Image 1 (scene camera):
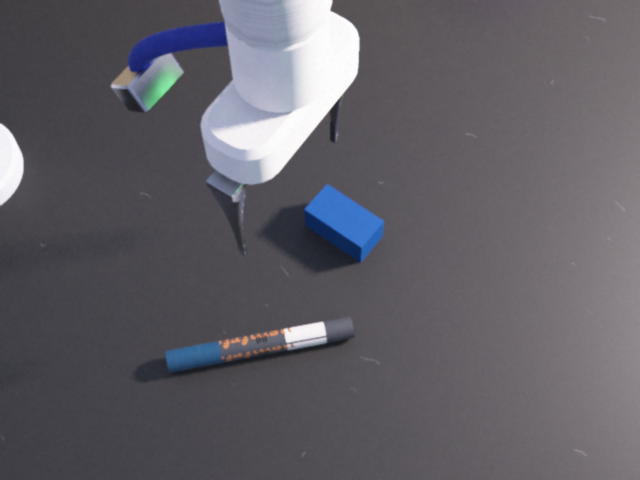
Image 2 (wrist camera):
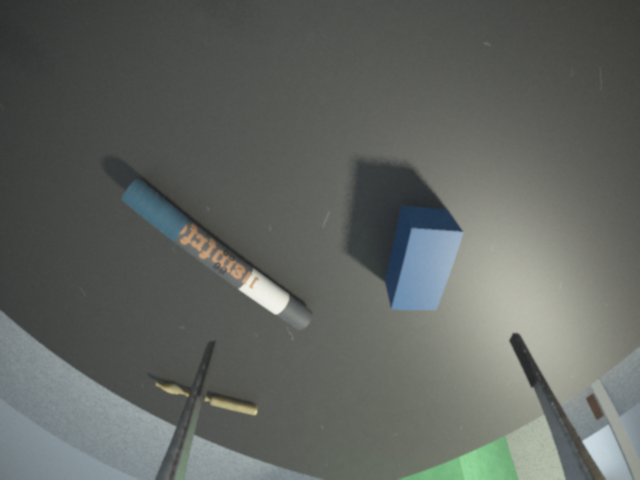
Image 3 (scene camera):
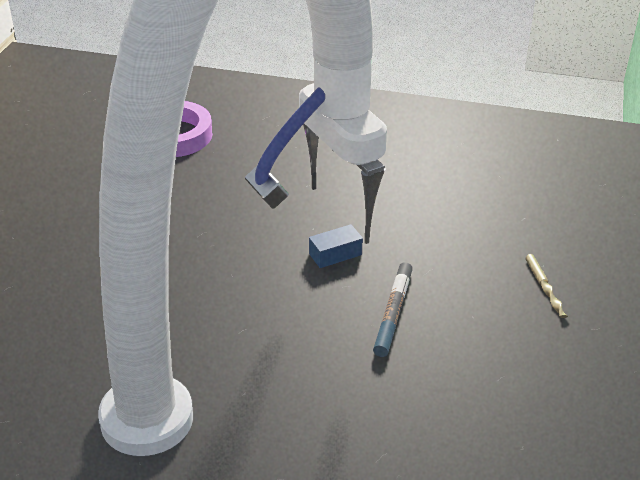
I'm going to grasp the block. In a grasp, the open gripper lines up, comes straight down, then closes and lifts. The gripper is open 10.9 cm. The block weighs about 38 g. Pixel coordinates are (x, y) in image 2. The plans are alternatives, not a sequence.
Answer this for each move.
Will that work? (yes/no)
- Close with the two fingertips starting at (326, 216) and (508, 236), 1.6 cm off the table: yes
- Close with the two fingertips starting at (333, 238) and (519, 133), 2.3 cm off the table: no
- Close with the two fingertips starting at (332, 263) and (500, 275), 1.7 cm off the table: yes
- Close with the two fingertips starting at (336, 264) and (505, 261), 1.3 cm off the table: yes
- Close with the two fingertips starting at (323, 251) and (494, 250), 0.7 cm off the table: yes
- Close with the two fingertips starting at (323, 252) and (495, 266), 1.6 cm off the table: yes
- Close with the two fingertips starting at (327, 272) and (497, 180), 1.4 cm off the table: no
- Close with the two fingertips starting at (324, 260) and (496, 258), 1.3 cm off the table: yes
